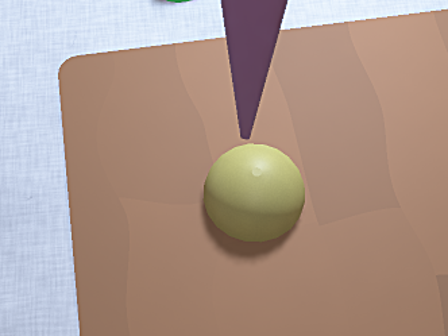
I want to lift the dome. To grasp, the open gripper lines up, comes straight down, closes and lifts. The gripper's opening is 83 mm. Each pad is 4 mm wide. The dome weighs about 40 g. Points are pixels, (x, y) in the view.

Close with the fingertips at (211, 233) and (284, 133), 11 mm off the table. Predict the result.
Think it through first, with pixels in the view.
Way in: clear.
The fingers overlap it by 21 mm from their tips.
Width at the pads: 59 mm
Once gripped, the pads press on it about 25° from head-on.
Weight: about 40 g
Center of mass: (255, 186), 5 mm horizontally from the middle of where it's gripped
The pads can hold that.
Answer: It's held firmly, and lifts cleanly.
